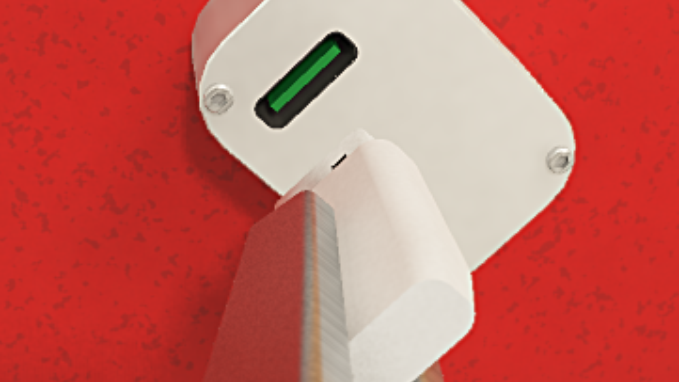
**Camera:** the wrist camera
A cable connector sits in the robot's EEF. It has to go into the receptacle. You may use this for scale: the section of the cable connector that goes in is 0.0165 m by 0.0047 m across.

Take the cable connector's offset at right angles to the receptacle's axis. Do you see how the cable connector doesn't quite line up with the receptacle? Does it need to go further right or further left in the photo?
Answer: It needs to go further right.

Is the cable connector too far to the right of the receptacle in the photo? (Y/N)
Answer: N

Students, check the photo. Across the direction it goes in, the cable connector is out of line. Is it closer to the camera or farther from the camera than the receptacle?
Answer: Farther

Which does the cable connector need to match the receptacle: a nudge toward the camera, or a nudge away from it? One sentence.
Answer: It needs a nudge toward the camera.
